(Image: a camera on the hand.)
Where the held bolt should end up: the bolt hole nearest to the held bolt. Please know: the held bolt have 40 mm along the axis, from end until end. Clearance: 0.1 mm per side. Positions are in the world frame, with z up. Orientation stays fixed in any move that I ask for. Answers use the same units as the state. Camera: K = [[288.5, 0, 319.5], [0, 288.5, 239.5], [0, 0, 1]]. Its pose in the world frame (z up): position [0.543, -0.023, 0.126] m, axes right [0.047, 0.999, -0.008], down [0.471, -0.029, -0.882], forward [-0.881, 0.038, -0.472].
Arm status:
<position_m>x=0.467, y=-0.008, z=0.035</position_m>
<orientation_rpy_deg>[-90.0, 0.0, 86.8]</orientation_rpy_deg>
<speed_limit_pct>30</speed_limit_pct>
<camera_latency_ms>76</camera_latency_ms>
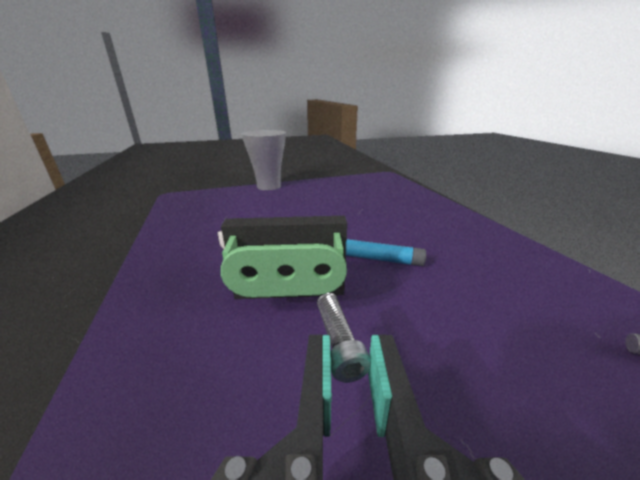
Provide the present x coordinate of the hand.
0.467 m

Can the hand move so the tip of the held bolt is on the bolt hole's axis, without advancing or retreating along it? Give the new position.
x=0.467, y=-0.009, z=0.037
